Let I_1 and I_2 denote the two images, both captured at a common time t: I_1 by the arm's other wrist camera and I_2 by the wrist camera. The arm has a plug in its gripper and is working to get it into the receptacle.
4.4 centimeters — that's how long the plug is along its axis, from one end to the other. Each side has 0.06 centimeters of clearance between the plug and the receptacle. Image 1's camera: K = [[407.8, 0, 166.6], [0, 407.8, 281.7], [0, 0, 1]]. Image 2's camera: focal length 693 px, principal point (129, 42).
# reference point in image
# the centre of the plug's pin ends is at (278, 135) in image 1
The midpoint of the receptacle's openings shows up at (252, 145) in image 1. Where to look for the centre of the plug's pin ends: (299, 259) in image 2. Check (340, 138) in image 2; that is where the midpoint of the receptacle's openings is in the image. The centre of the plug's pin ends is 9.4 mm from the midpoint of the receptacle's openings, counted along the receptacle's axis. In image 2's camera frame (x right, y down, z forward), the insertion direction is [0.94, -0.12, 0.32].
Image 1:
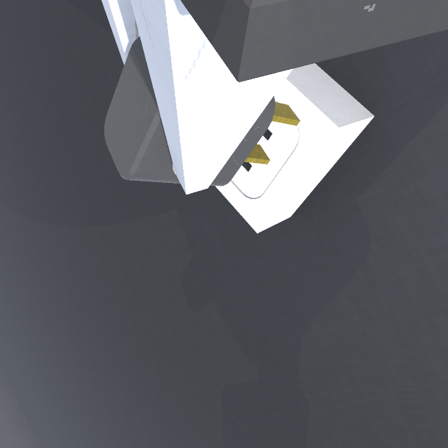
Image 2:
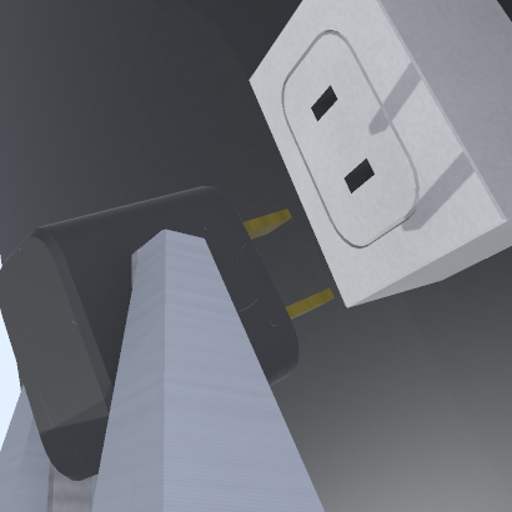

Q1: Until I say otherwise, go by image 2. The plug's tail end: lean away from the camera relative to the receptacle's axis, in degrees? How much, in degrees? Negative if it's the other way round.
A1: -18

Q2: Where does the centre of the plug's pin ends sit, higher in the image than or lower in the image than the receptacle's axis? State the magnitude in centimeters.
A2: lower, 1.61 cm

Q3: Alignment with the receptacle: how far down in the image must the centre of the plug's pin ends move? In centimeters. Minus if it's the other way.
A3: -1.61

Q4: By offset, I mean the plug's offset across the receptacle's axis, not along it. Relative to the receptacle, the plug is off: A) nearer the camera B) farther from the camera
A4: B
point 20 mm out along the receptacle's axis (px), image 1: (207, 159)
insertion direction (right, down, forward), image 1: [0.75, -0.37, 0.54]
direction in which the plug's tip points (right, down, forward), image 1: [0.84, -0.07, 0.54]
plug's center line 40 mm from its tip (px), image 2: (79, 342)
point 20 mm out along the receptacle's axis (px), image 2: (226, 161)
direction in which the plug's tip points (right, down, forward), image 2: [0.80, -0.06, 0.60]
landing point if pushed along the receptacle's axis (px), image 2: (350, 245)
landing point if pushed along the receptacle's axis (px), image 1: (298, 129)
